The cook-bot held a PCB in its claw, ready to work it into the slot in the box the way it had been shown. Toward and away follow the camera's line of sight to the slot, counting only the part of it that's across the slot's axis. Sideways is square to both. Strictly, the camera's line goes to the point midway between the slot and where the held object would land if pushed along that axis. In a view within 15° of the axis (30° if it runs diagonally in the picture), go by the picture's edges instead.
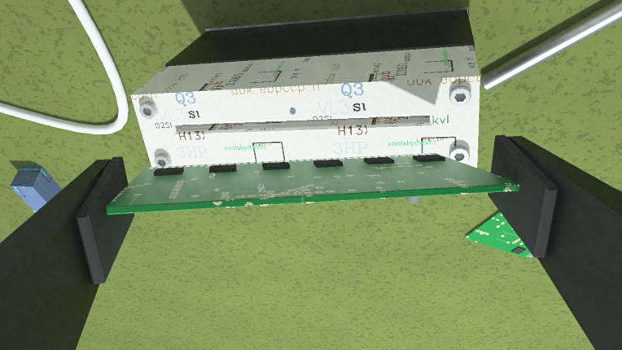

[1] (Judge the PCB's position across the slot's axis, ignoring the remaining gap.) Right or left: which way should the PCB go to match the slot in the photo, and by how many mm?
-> Left, 4.7 mm
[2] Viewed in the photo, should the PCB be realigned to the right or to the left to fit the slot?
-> Left
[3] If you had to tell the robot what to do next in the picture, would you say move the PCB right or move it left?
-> I'd say move it left.
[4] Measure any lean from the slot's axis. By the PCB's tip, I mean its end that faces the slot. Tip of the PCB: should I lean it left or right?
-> Right.
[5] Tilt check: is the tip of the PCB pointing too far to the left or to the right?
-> left
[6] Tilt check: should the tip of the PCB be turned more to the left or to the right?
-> right
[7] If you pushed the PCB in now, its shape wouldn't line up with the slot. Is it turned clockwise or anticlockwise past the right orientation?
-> It's turned clockwise past it.
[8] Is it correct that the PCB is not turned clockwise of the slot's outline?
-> No
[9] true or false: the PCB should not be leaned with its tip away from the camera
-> true
